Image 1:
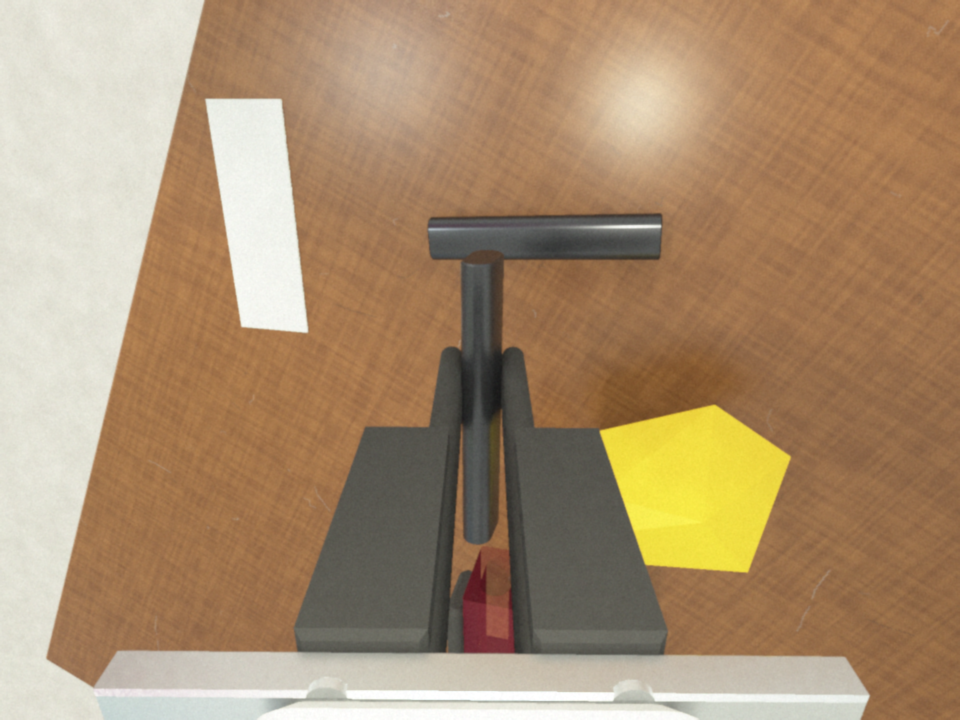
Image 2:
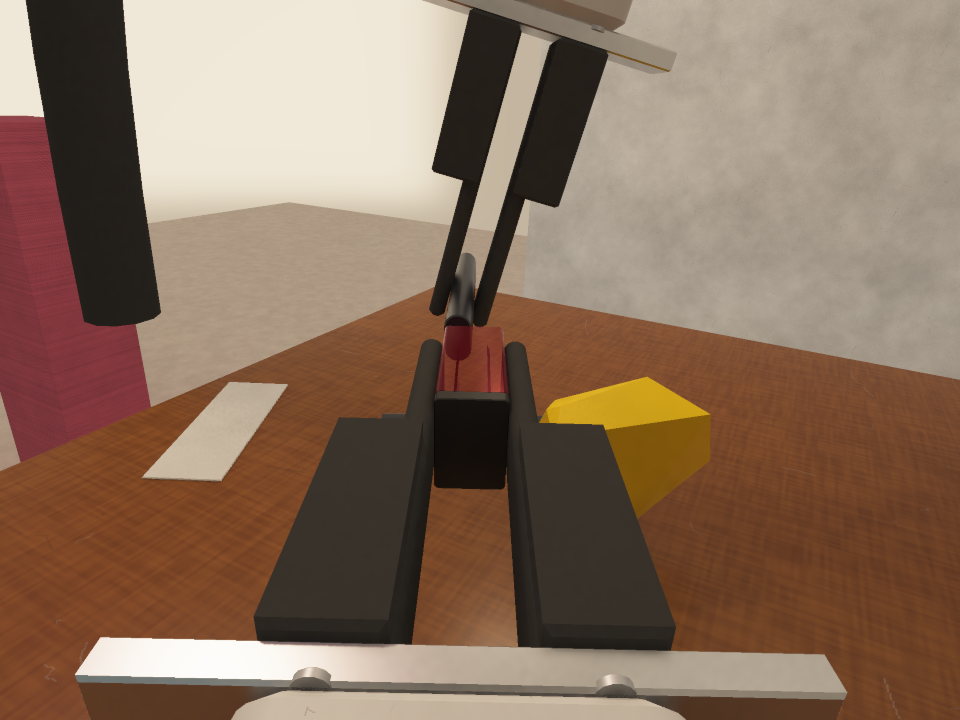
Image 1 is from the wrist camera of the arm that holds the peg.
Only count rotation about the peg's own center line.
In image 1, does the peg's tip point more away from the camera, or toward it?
Away
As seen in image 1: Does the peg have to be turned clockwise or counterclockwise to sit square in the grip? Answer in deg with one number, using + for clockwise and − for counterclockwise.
-16
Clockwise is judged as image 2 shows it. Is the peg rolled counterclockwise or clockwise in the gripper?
Counterclockwise
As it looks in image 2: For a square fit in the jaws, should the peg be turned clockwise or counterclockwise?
Clockwise
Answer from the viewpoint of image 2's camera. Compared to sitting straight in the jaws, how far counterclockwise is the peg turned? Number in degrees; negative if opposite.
+16
